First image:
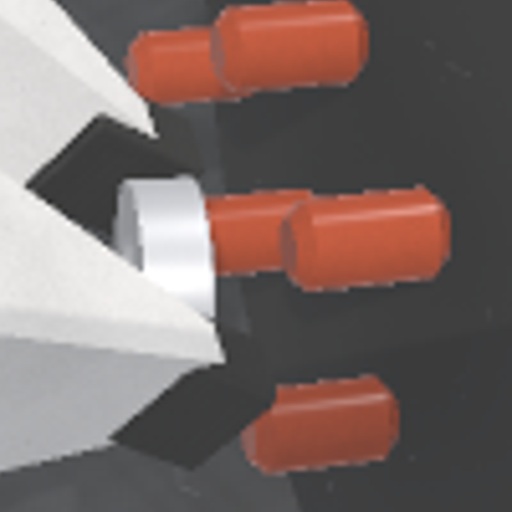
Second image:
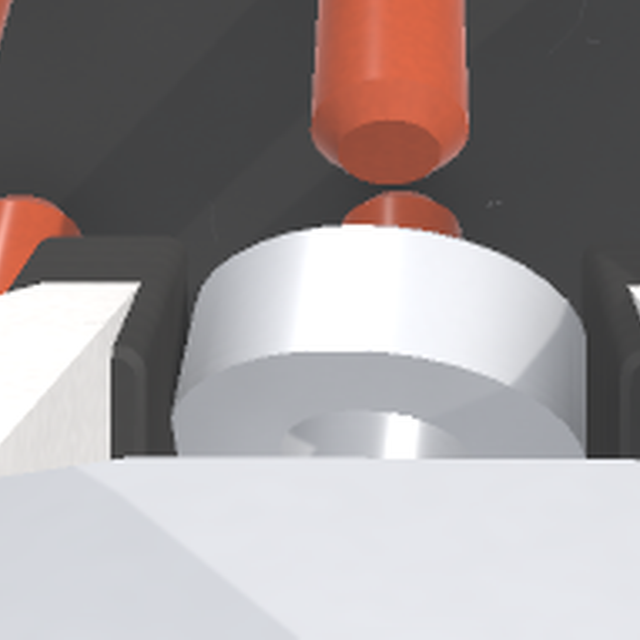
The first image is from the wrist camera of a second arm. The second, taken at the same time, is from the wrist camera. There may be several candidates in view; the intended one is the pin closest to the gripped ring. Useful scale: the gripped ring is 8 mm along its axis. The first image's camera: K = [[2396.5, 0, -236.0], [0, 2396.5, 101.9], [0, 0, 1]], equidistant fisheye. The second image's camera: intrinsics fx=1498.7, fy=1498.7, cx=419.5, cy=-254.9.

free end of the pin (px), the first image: [287, 247]
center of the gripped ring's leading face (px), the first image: [196, 284]
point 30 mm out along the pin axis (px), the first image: [47, 271]
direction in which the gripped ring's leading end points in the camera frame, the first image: [1.00, -0.04, -0.01]
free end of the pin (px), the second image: [389, 152]
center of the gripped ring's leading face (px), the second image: [390, 335]
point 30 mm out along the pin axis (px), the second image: [384, 605]
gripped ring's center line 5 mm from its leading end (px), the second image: [382, 407]
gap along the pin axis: 11.0 mm
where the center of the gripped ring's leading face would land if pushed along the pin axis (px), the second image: [391, 195]
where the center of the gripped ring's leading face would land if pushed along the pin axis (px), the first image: [282, 275]
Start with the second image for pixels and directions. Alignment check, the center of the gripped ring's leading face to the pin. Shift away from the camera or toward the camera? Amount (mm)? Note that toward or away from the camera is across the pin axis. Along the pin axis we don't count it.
toward, 5.0 mm
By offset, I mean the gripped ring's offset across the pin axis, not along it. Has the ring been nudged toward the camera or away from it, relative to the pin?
Away from it
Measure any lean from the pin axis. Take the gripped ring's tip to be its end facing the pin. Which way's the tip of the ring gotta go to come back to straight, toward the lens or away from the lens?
Away
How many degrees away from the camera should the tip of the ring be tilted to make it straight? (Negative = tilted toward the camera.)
2°
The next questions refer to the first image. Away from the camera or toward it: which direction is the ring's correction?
Toward the camera.
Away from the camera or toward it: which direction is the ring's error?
Away from the camera.
